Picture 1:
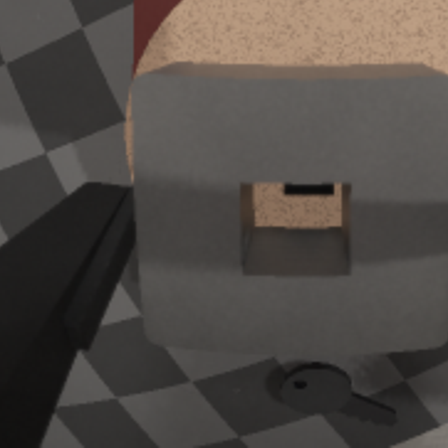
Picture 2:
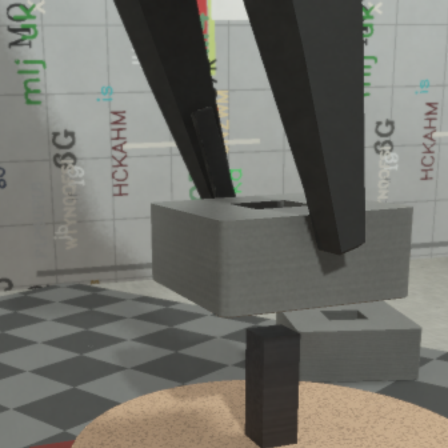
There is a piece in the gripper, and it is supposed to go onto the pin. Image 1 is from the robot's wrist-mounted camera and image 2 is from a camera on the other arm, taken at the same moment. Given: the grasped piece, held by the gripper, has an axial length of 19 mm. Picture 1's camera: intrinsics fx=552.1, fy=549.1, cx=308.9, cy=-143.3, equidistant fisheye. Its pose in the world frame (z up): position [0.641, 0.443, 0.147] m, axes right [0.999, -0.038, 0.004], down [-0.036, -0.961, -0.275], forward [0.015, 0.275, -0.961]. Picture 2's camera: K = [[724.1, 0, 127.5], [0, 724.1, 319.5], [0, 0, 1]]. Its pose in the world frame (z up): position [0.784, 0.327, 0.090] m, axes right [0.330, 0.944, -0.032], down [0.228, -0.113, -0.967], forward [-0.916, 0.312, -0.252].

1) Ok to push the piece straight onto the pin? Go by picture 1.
Yes. It's lined up and straight, so slide it straight on.
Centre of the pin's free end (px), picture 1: (308, 173)
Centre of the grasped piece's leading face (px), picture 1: (297, 189)
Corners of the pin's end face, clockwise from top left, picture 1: (283, 149), (333, 149), (333, 195), (283, 195)
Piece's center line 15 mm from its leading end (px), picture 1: (296, 220)
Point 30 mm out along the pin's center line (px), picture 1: (309, 233)
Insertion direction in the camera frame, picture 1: [0.00, 0.27, 0.96]
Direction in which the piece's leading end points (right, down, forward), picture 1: [0.00, 0.27, 0.96]
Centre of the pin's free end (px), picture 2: (272, 331)
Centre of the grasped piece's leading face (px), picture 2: (270, 287)
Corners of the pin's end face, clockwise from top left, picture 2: (245, 328), (280, 324), (300, 333), (264, 338)
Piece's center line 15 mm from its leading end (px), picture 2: (270, 223)
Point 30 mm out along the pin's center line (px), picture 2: (275, 202)
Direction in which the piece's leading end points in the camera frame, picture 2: [0.03, 0.97, 0.25]
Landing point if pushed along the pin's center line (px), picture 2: (269, 329)
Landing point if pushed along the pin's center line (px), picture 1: (298, 172)
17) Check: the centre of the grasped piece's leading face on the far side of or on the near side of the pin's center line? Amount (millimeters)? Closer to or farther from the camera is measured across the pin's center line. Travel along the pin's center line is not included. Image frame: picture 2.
Far side, 1.6 mm
